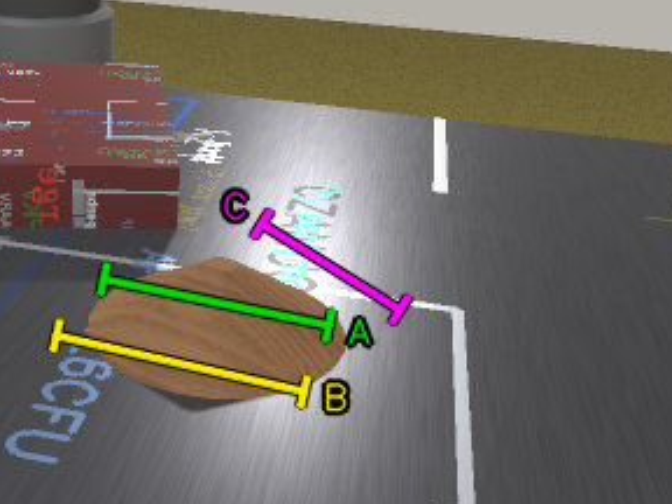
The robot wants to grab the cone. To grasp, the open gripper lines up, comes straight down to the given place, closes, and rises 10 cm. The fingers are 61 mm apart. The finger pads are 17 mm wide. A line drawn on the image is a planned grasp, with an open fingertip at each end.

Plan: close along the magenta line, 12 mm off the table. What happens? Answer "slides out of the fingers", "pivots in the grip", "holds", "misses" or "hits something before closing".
misses
